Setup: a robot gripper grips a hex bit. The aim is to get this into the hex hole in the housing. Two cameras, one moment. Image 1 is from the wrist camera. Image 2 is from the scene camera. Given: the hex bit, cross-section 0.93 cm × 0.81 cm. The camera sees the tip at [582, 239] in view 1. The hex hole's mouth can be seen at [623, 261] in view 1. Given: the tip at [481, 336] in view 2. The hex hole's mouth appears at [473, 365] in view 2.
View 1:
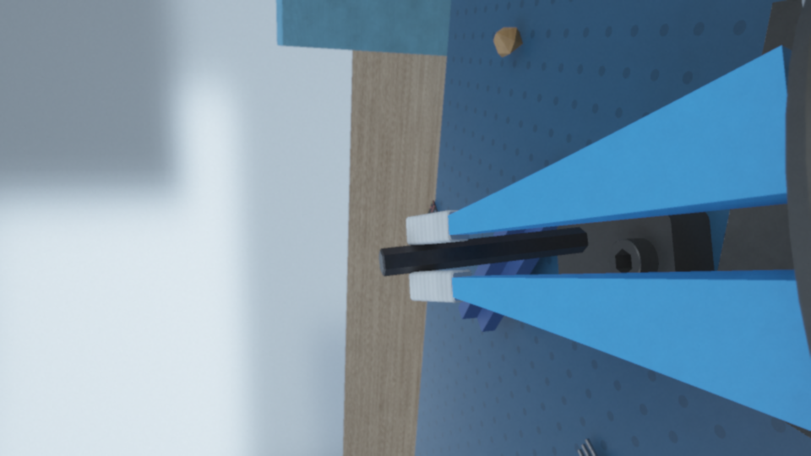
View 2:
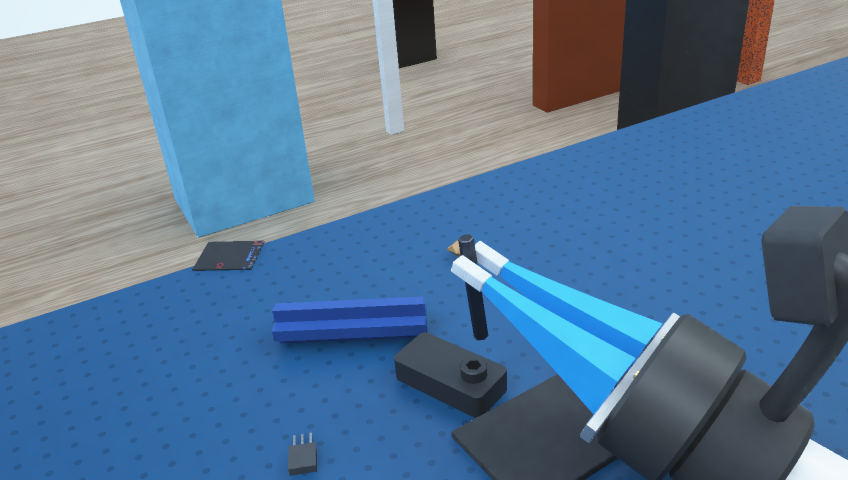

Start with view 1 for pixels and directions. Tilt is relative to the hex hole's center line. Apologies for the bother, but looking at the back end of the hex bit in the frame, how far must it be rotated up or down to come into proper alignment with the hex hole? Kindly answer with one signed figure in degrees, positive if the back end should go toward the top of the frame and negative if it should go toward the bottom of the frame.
+3°

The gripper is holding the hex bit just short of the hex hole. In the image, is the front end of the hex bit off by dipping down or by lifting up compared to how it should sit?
up
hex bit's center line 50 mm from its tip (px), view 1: [449, 254]
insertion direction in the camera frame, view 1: [0.96, -0.04, 0.29]
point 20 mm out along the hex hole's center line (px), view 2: [472, 340]
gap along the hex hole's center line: 17.0 mm
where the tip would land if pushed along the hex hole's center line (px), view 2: [482, 357]
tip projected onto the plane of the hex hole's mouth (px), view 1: [622, 237]
